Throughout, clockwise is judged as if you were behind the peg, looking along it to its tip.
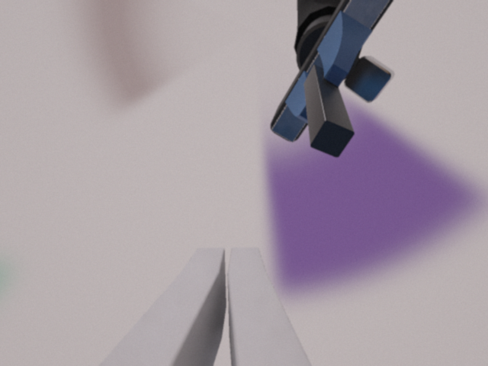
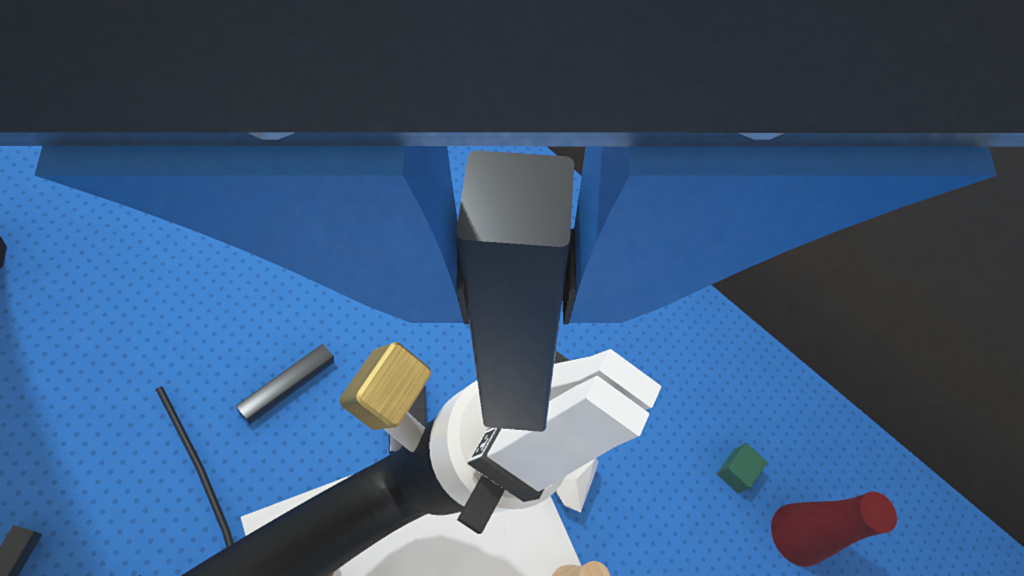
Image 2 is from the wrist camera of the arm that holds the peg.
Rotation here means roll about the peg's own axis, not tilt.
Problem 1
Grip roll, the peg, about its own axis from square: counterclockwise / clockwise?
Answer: clockwise

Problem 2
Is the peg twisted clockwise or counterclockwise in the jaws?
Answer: clockwise
